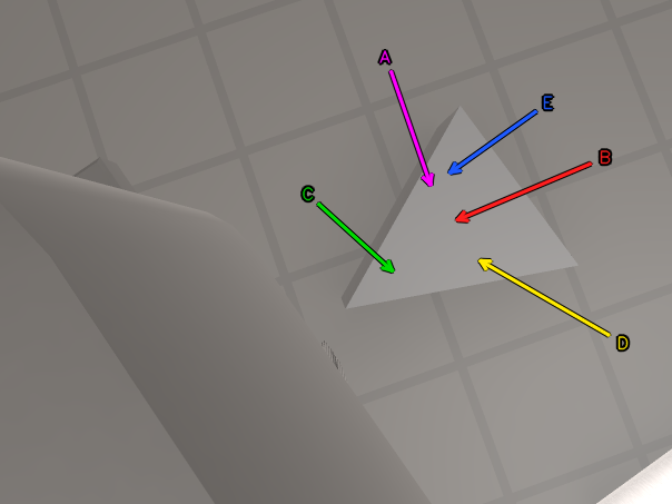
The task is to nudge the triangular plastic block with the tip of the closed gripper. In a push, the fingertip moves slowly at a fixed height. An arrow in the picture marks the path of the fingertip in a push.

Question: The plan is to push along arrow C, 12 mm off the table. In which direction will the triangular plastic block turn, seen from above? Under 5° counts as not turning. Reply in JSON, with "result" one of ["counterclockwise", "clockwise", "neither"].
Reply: {"result": "counterclockwise"}
